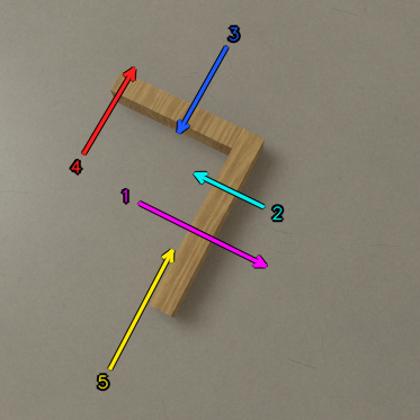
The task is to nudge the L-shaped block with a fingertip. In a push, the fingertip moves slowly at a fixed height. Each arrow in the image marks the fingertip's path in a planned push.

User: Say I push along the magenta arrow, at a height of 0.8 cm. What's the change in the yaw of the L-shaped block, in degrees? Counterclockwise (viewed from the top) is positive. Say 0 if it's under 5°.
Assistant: 35
